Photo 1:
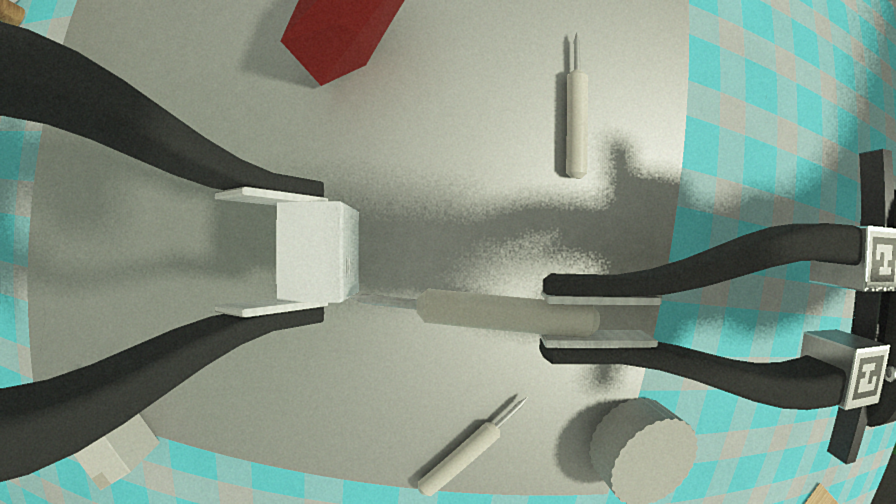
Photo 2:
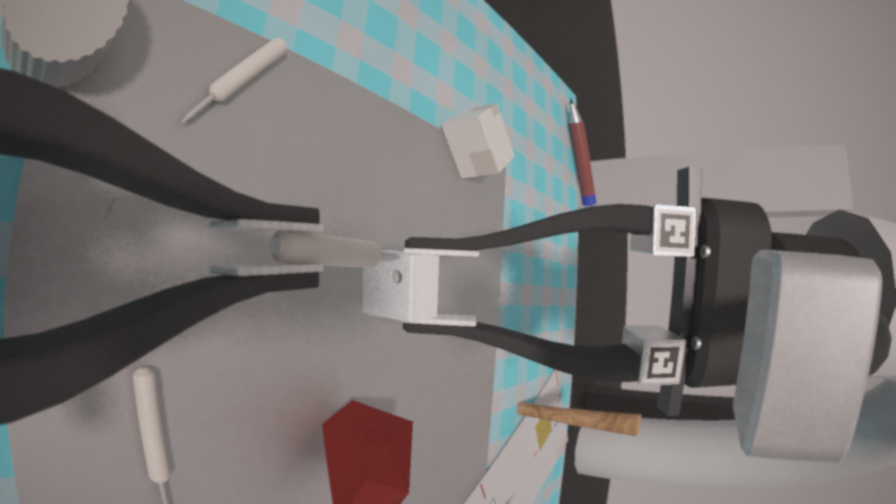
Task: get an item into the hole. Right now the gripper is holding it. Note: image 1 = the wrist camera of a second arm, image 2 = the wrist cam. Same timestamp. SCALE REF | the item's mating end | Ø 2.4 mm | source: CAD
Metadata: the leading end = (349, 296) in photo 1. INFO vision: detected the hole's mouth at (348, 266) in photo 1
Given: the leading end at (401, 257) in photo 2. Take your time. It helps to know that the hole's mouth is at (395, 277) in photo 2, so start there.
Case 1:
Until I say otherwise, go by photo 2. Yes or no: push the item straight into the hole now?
No. Tilt the item's back end 3.9° toward the bottom of the picture and 8.6° to the far side, pivoting on its leading end. Shift the item 6.6 mm toward the bottom of the picture and 3.8 mm to the far side. Then push it straight in.
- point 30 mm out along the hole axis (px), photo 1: (472, 266)
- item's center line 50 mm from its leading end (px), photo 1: (564, 318)
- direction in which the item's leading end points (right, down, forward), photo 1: [-0.99, -0.09, 0.10]
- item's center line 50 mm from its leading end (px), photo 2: (297, 247)
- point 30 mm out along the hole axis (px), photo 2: (331, 284)
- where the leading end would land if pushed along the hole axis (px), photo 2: (402, 257)
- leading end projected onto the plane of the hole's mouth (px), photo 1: (346, 296)
